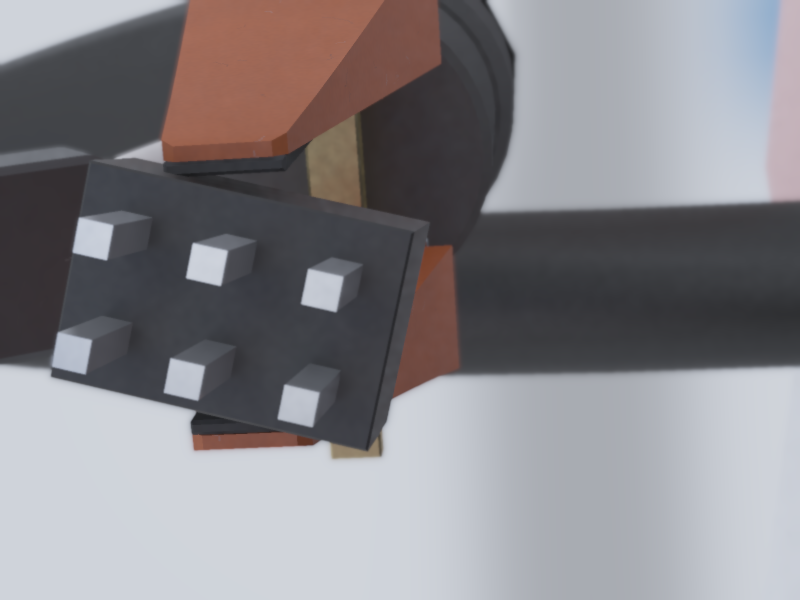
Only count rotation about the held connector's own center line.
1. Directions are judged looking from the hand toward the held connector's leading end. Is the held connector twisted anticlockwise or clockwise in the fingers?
anticlockwise
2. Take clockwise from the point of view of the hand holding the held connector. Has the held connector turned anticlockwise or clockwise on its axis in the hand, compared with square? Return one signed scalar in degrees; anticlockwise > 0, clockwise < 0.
+15
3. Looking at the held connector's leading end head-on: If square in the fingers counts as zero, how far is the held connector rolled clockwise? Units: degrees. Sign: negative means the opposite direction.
+15
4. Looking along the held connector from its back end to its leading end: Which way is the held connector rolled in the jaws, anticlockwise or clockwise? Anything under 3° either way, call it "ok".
anticlockwise
